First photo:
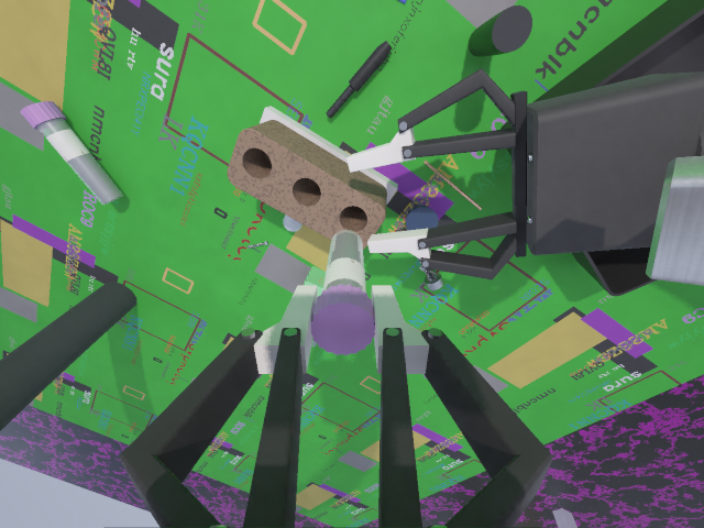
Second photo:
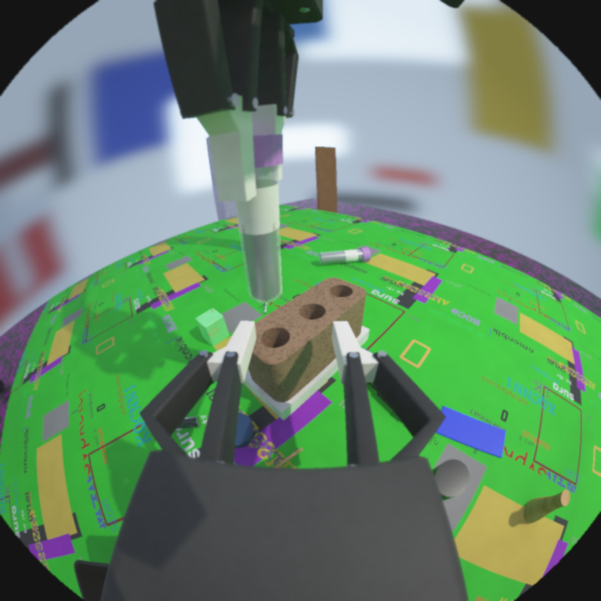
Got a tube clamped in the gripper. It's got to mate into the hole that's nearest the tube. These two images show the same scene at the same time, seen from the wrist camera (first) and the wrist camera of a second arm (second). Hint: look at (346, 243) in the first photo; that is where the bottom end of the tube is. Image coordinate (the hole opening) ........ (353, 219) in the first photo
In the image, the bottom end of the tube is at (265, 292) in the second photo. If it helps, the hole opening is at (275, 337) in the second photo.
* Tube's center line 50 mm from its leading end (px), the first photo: (345, 278)
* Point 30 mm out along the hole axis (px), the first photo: (348, 236)
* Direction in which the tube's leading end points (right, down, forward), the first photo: [0.00, -0.43, 0.90]
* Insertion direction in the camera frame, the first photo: [0.12, -0.52, 0.84]
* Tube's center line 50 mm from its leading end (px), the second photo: (258, 219)
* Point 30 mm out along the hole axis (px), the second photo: (269, 304)
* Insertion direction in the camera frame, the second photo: [0.06, 0.81, 0.58]
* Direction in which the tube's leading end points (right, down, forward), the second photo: [-0.01, 0.72, 0.69]
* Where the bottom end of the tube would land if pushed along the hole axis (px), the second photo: (273, 336)
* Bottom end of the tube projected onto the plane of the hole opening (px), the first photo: (353, 221)
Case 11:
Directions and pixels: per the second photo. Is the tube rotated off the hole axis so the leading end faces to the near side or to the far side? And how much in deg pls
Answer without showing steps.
Far side, 9°
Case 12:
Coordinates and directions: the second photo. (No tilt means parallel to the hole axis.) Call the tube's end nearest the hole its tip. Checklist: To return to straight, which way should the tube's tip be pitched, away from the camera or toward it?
The tip should be pitched 9° toward the camera.
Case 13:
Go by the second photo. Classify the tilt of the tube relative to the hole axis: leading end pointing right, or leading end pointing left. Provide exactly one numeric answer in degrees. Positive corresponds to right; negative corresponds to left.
-3
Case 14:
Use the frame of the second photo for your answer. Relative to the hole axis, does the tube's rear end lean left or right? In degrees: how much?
Right, 3°
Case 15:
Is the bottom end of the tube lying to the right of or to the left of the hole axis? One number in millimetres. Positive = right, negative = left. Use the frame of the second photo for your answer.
-1
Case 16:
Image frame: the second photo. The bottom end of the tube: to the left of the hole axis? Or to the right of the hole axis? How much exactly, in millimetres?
Left, 1 mm
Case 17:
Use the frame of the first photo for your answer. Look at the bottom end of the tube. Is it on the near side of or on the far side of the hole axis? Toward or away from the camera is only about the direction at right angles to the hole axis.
Far side
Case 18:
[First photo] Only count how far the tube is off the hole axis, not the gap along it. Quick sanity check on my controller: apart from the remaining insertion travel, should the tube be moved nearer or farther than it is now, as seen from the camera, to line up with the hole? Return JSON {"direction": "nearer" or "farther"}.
{"direction": "nearer"}
